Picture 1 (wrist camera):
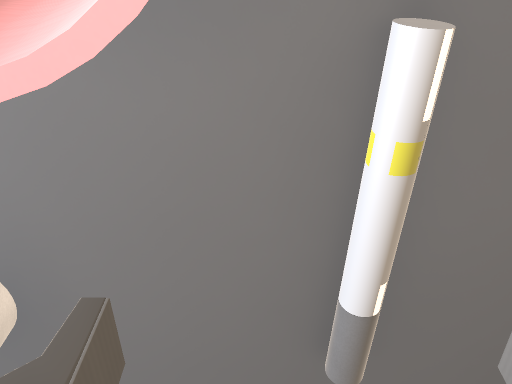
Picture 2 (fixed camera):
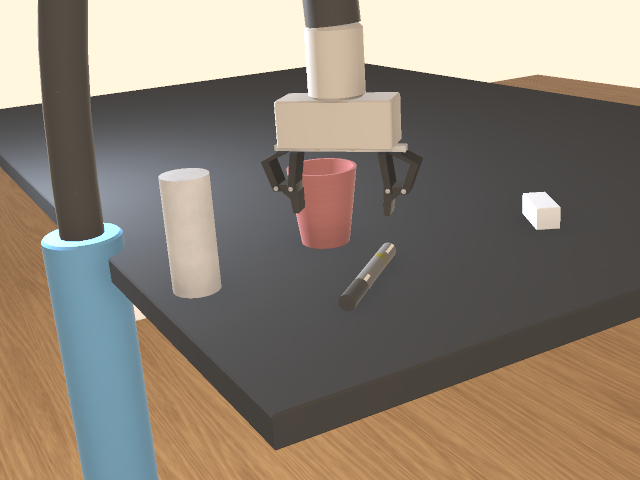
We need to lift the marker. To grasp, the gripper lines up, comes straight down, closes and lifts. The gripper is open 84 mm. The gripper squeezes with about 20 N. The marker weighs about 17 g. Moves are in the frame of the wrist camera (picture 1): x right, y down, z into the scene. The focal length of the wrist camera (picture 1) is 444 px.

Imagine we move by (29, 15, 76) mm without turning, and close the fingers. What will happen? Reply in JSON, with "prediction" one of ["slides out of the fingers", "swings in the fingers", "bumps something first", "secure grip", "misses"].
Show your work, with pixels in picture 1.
Open fingertips: (254, 308) and (472, 309)
Their height above the table: 7 mm
Way in: clear.
The fingers overlap it by 9 mm from their tips.
Width at the pads: 16 mm
Once gripped, the pads press on it head-on.
Weight: about 17 g
Center of mass: (374, 238), 33 mm horizontally from the middle of where it's gripped
The pads can hold that.
Answer: {"prediction": "secure grip"}
